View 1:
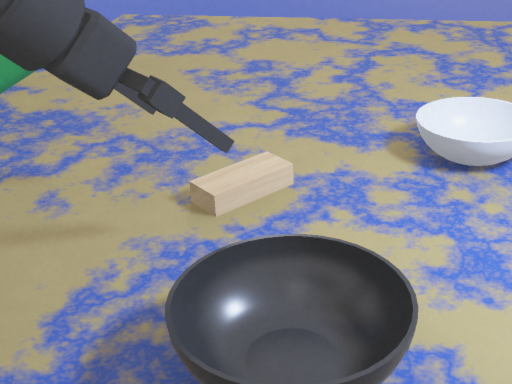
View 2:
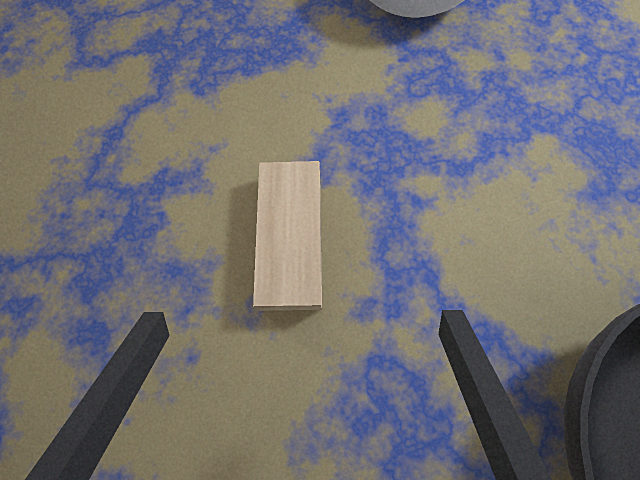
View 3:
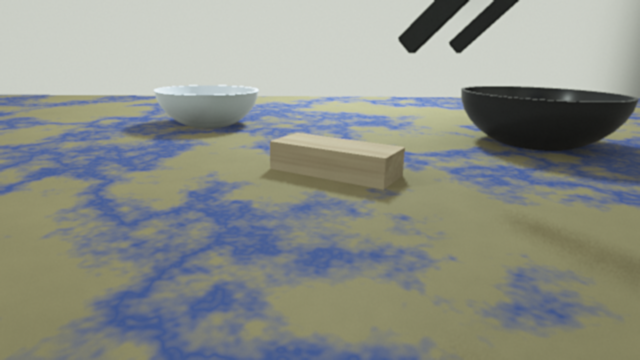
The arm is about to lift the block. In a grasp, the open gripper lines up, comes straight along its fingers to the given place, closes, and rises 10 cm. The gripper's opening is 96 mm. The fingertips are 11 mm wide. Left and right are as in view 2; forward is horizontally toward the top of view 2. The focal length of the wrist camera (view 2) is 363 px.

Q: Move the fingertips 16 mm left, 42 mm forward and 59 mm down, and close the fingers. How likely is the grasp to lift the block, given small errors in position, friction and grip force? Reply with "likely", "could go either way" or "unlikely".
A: unlikely
